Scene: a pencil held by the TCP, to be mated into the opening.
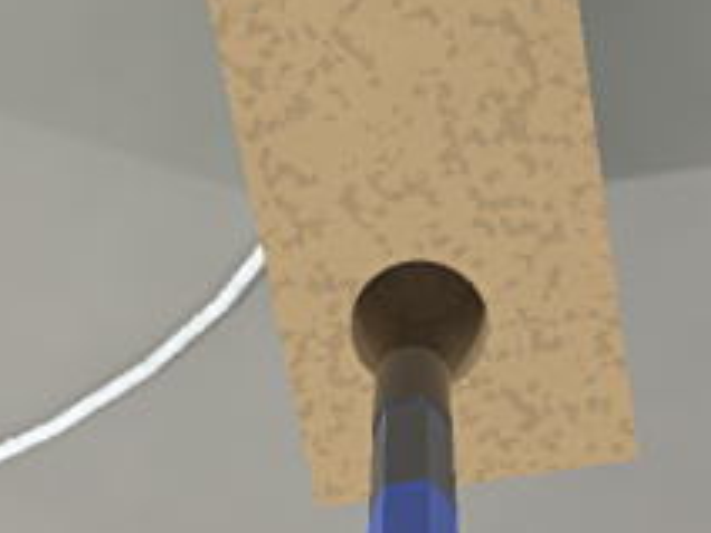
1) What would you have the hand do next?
It's lined up and straight, so push it straight in.
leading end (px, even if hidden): (412, 378)
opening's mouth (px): (419, 327)
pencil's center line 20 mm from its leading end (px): (412, 459)
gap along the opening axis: 19.3 mm
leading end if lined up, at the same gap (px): (419, 391)
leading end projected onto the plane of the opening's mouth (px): (412, 314)
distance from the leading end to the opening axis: 1.6 mm
